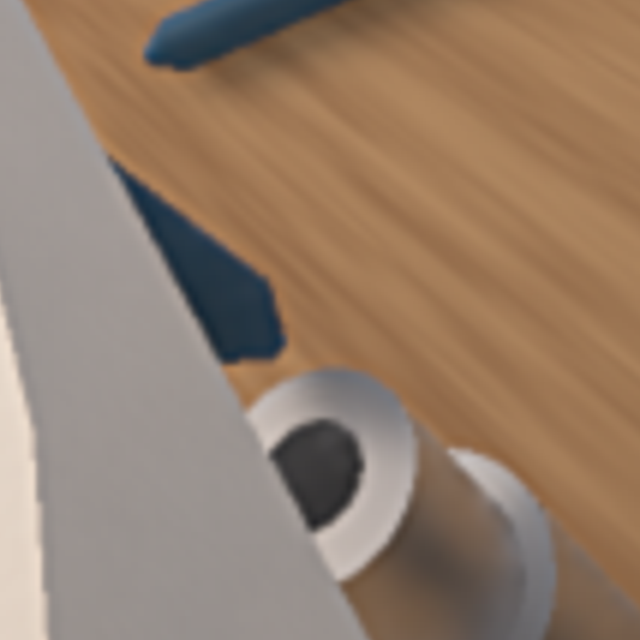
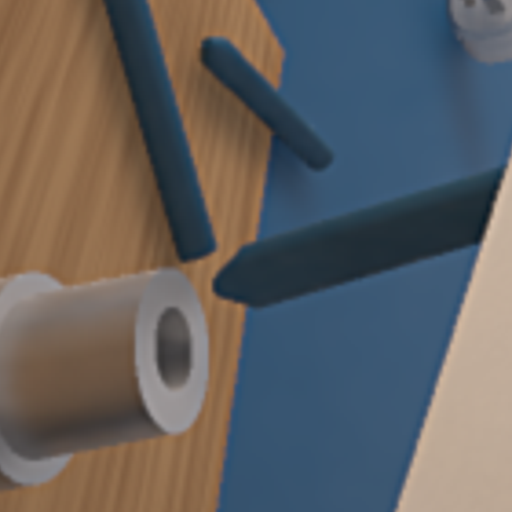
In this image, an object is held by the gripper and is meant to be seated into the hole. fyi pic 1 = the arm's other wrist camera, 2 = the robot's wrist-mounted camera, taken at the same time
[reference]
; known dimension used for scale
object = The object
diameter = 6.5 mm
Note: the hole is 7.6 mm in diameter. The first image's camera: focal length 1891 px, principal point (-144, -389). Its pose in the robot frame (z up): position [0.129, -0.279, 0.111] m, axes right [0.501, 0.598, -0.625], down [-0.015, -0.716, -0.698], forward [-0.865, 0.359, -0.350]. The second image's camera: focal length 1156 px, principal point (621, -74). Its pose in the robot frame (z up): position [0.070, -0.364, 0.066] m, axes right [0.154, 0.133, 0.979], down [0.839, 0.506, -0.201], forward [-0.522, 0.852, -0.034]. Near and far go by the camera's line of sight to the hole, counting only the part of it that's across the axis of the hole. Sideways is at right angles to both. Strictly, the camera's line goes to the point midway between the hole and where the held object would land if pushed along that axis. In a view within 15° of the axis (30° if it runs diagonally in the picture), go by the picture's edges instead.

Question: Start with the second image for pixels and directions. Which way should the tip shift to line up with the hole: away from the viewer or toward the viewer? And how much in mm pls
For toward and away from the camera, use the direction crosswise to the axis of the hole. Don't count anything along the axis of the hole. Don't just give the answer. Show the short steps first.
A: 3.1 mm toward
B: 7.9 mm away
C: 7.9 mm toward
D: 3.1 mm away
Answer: The second image: tip at (217, 286), hole at (174, 348)
The first image: tip at (273, 345), hole at (309, 476)
Let g be the gap along the axis, d the offset away from the second image's camera, and s the offset downward in the second image
s ≈ -4.9 mm
In the second image it looks 4.4 mm out along the axis: 0.9 g + 0.43 d + 0.01 s = 4.4
In the first image it looks -4.4 mm across the axis (down is positive): -0.87 d - 0.5 s = -4.4
Solving: g = 1.2 mm, d = 7.9 mm
Answer: C
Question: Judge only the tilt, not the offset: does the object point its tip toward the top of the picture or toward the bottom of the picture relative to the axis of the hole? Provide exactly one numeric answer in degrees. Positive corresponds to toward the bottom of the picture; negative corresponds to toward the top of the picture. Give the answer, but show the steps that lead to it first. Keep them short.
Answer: Tip at (217, 286)
20 mm back along its center line: (402, 231)
If it were straight, that would be at (411, 248)
The difference has a component of 18.3 px toward the top of the picture
At about 10.36 px/mm, that's 18.3 / 10.36 = 1.8 mm
Its tail end leans asin(1.8 / 20) = 5° that way, so its tip points toward the bottom of the picture
Answer: 5
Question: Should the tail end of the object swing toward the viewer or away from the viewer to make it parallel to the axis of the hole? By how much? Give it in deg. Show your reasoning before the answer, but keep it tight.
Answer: If it were straight, the object would be seen about 67° from end-on
It's seen about 62° from end-on
Its tail end leans 67 - 62 = 5° toward the viewer, so its tip points away from the viewer
Answer: Away, 5°
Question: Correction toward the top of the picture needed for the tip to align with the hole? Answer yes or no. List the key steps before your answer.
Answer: Tip at (217, 286), hole at (174, 348)
Gap along the axis ≈ 1.2 mm
Pushed straight in, it lands at (206, 288)
Its miss has a component of 52.8 px toward the top of the picture
Scale that way ≈ 10.77 px/mm
Offset = 52.8 / 10.77 = 4.9 mm
Answer: No
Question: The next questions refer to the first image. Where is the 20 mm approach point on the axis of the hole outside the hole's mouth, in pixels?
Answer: (125, 293)
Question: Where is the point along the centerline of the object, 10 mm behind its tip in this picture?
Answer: (174, 270)
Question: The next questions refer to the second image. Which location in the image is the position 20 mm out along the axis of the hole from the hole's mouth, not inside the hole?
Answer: (384, 307)
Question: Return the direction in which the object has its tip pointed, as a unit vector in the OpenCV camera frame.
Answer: [-0.95, 0.30, 0.10]
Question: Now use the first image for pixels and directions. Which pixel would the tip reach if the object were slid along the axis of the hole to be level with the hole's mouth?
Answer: (282, 355)
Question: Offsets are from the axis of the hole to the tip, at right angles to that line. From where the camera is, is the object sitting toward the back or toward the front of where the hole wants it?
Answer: back
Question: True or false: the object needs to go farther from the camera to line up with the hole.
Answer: False
